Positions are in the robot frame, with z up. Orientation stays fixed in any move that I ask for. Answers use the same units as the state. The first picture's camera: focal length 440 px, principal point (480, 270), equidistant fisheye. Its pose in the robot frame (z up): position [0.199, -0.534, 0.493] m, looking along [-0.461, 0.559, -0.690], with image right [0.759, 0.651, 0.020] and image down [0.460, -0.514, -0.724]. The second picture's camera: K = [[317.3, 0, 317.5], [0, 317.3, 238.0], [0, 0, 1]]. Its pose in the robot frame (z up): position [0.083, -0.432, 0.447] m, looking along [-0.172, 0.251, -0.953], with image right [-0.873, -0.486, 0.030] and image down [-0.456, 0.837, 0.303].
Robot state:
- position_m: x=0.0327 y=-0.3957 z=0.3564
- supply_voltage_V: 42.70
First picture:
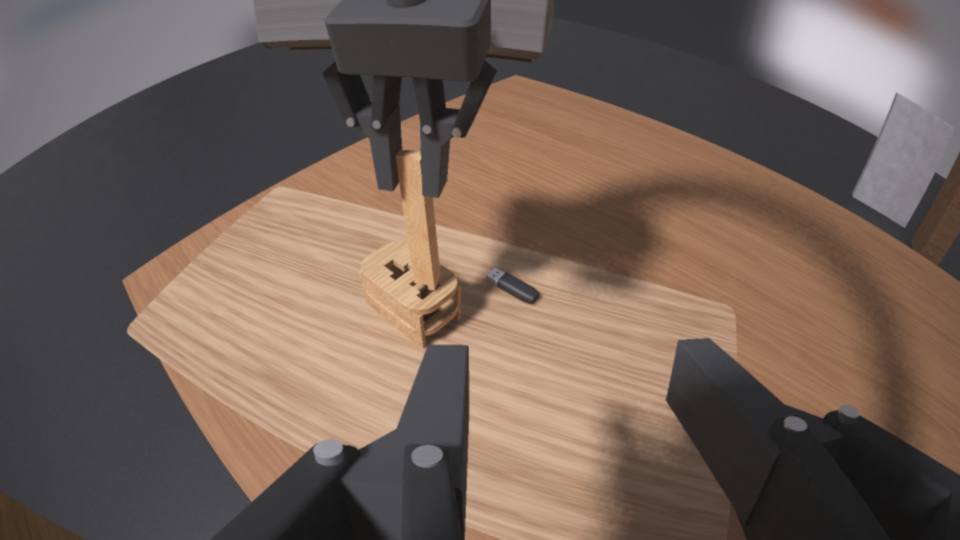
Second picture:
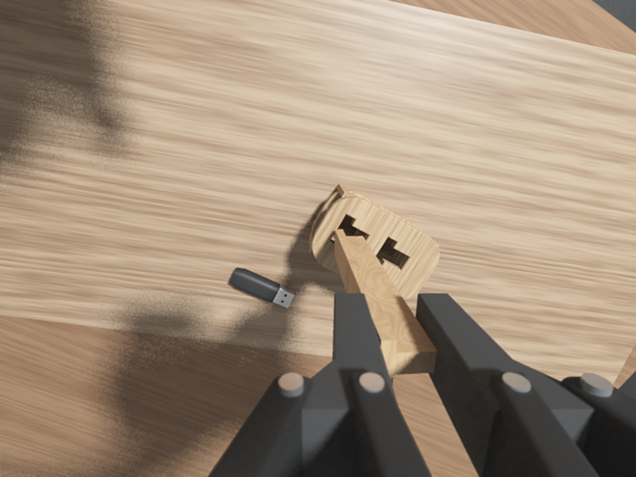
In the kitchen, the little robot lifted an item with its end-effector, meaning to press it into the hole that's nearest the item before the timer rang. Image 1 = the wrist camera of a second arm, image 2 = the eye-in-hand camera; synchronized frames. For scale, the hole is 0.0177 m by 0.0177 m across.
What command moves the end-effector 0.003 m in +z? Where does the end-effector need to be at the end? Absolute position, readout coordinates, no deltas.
x=0.0327 y=-0.3957 z=0.3594
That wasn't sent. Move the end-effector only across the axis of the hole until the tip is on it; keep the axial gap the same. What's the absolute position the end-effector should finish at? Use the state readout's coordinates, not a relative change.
x=0.0329 y=-0.3999 z=0.3564
